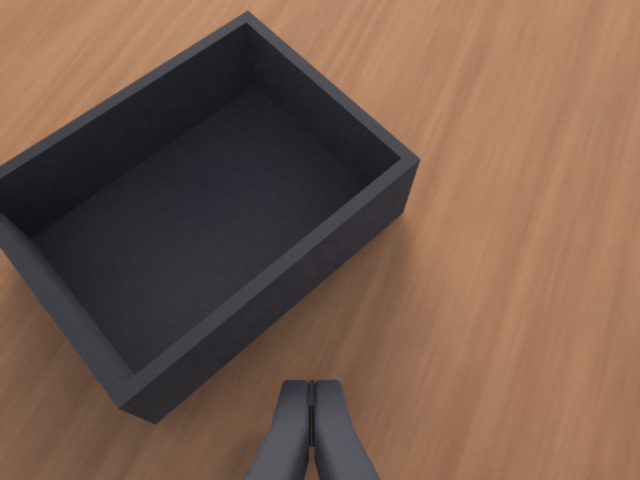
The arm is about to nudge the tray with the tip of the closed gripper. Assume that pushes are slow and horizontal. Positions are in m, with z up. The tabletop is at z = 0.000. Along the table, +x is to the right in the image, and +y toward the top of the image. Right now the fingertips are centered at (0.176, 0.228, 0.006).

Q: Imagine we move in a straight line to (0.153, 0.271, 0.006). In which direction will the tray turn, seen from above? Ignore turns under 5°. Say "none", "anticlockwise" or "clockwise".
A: none

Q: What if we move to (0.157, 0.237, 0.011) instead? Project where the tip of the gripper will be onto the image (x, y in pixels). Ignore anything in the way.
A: (246, 367)
